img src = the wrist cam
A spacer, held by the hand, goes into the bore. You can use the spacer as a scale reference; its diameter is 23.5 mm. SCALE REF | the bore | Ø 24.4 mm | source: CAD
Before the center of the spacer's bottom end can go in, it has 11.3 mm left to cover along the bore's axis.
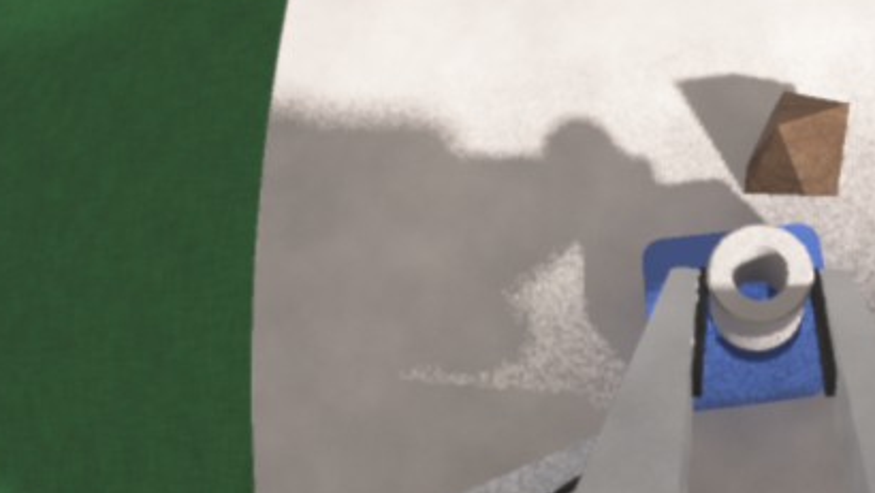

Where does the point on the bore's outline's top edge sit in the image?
(755, 273)
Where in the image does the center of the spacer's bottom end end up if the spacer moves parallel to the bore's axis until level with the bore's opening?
(755, 315)
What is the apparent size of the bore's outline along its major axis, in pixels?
90 px
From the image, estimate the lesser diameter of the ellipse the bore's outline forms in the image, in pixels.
86 px
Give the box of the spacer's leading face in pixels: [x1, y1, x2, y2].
[710, 261, 802, 349]
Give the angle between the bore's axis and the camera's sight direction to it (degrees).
13 degrees
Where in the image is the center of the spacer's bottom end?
(756, 305)
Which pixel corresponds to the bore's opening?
(755, 316)
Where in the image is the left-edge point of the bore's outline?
(710, 316)
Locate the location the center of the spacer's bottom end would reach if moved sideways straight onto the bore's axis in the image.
(756, 306)
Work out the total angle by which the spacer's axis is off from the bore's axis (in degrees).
0 degrees
